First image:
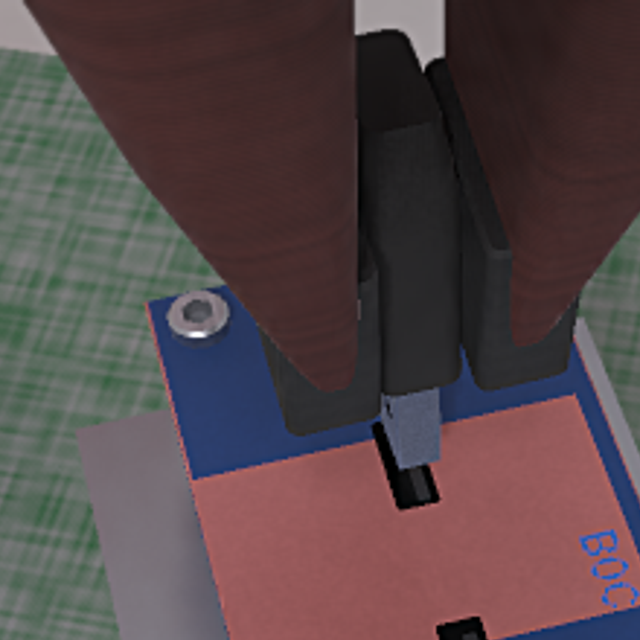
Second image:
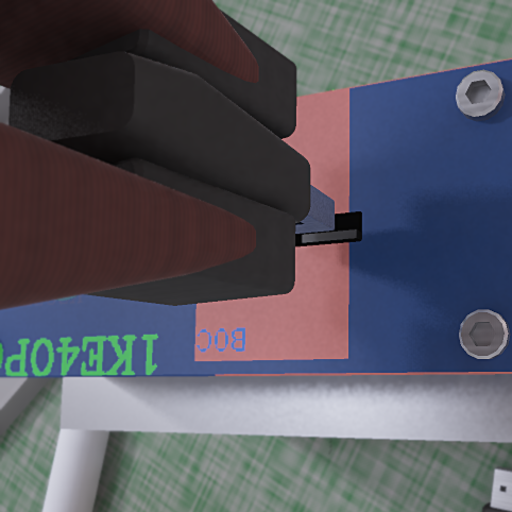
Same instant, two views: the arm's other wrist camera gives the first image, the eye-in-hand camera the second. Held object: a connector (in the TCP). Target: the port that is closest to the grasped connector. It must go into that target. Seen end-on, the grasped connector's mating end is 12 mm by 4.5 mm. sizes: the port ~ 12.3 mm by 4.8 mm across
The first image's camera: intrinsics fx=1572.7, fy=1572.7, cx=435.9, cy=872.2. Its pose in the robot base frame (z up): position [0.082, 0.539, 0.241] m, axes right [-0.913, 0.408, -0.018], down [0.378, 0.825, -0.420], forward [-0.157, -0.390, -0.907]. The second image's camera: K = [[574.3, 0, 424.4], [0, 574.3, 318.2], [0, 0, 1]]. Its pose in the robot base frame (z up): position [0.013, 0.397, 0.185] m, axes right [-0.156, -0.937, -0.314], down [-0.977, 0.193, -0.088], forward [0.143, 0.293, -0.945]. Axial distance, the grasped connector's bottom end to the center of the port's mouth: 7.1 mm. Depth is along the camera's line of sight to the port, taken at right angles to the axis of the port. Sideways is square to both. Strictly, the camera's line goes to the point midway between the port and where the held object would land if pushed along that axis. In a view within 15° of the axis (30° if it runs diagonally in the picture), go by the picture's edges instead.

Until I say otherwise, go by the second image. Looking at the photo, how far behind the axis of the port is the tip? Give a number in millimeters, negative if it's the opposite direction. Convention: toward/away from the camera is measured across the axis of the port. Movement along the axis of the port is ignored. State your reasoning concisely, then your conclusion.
The second image: tip at (297, 218), port at (326, 229)
The first image: tip at (405, 424), port at (405, 462)
Let g be the gap along the axis, d the offset away from the second image's camera, and s the offset downward in the second image
s ≈ 0.5 mm
In the second image it looks 4.4 mm out along the axis: 0.52 g + 0.86 d = 4.4
In the first image it looks 3.8 mm out along the axis: 0.64 g - 0.74 d - 0.21 s = 3.8
Solving: g = 7.1 mm, d = 0.8 mm
So: 0.8

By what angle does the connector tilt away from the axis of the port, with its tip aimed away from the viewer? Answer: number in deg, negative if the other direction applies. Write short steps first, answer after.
Tip at (297, 218)
30 mm back along its center line: (149, 140)
If it were straight, that would be at (134, 140)
The difference has a component of 12.8 px toward the viewer
At about 7.92 px/mm, that's 12.8 / 7.92 = 1.6 mm
Its tail end leans asin(1.6 / 30) = 3° that way, so its tip points away from the viewer
So: 3

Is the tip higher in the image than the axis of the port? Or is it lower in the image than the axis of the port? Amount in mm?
lower, 0.5 mm

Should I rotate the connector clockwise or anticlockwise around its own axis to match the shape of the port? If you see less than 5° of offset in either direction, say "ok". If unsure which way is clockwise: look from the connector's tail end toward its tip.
ok

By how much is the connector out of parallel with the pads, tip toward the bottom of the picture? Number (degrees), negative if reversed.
-1

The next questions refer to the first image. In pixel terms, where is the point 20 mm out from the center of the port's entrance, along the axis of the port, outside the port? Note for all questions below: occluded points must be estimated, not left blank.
(397, 325)

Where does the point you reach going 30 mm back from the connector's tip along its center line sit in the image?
(390, 173)

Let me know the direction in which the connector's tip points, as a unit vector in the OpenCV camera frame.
[0.02, 0.47, 0.88]

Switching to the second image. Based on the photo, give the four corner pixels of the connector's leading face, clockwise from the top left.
(260, 207), (335, 199), (335, 230), (260, 237)

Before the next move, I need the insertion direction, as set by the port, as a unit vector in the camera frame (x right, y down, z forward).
[0.31, 0.09, 0.95]

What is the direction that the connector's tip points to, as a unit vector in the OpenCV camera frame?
[0.26, 0.08, 0.96]

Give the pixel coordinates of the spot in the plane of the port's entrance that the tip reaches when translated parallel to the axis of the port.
(320, 230)

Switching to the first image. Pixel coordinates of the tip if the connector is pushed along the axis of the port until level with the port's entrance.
(407, 469)
